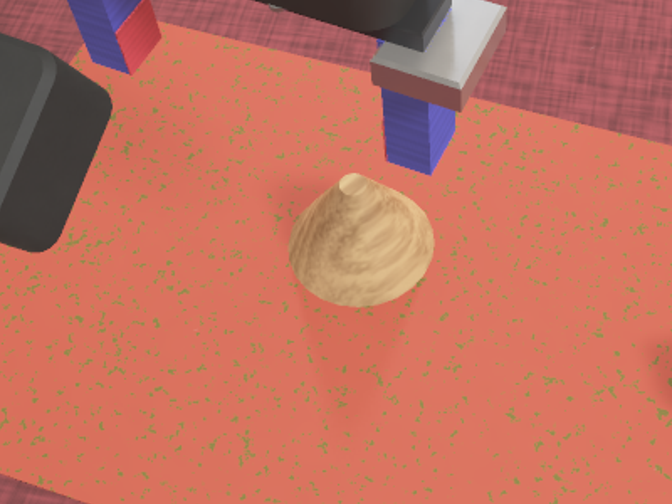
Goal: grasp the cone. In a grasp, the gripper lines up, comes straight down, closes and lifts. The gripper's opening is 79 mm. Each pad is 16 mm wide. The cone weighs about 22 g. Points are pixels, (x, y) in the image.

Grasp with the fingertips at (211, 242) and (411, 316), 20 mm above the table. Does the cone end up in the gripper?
No
